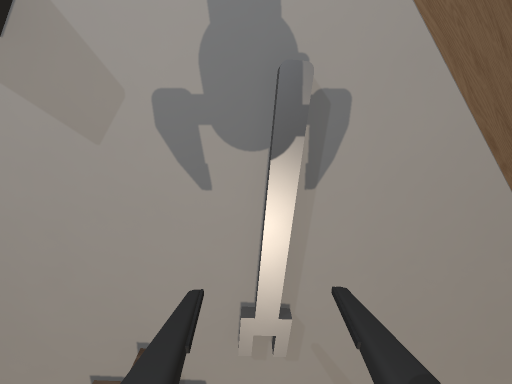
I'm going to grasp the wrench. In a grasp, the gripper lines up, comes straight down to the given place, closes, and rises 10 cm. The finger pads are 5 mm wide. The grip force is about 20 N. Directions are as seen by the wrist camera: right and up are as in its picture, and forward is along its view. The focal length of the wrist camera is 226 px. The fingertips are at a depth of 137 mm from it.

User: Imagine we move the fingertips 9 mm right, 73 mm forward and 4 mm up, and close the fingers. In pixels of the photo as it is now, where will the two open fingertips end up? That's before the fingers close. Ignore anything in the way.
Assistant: (232, 252) and (315, 251)

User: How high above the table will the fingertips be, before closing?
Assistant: 8 mm

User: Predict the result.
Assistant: It's held firmly, and lifts cleanly.
